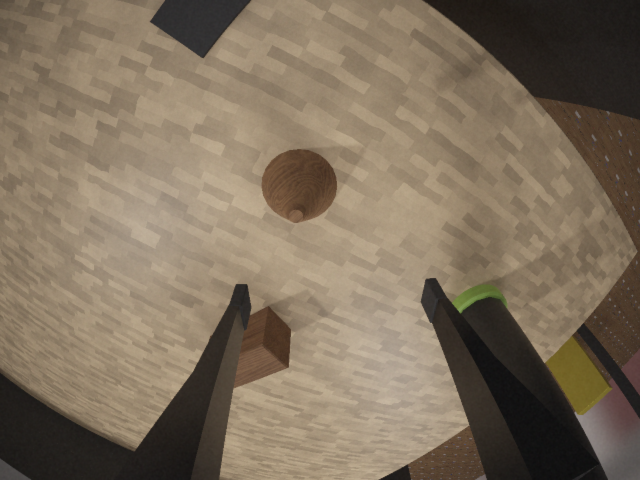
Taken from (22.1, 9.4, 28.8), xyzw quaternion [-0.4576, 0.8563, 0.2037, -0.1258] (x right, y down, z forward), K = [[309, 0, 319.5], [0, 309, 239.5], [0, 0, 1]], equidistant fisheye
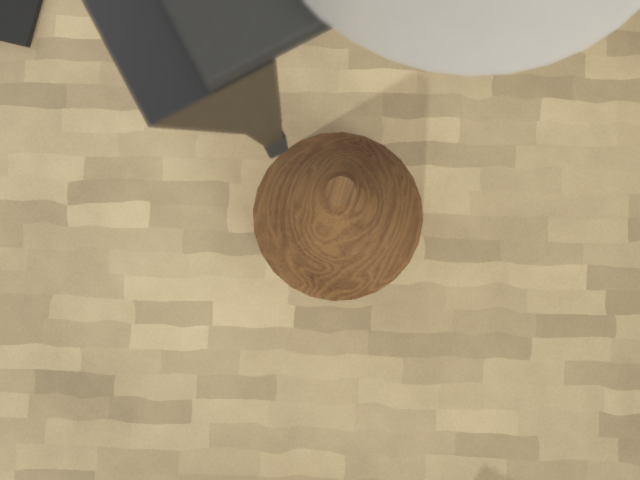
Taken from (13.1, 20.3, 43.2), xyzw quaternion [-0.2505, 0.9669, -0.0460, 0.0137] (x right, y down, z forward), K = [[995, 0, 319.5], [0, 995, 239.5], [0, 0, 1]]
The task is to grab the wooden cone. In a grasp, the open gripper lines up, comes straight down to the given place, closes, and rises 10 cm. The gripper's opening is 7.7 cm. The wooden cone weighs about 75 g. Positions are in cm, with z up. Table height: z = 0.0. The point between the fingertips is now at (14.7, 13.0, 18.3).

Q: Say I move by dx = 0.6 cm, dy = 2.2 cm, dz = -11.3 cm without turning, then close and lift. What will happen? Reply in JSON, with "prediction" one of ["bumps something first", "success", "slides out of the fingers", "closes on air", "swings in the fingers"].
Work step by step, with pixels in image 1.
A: Open fingertips: (247, 212) and (347, 209)
Their height above the table: 7.0 cm
Way in: clear.
The fingers overlap it by 0.5 cm from their tips.
Width at the pads: 1.3 cm
Once gripped, the pads press on it about 25° from head-on.
Weight: about 75 g
Center of mass: (298, 193), 0.2 cm horizontally from the middle of where it's gripped
The pads can hold that.
Answer: {"prediction": "success"}

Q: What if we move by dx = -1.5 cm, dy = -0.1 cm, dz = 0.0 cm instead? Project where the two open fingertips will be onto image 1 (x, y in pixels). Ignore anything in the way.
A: (272, 316) and (434, 309)

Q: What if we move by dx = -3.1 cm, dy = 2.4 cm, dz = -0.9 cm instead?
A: (257, 342) and (399, 337)

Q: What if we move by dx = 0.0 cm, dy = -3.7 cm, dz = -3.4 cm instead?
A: (319, 219) and (462, 218)

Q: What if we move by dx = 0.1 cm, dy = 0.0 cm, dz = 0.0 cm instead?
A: (247, 294) and (421, 288)

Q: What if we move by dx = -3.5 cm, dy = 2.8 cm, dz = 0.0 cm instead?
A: (254, 361) and (399, 356)

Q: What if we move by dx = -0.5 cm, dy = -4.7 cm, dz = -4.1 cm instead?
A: (340, 212) and (474, 211)

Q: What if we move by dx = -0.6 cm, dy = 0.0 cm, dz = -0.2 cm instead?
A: (258, 301) and (425, 295)

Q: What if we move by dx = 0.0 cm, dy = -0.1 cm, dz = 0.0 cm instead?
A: (251, 294) and (425, 289)
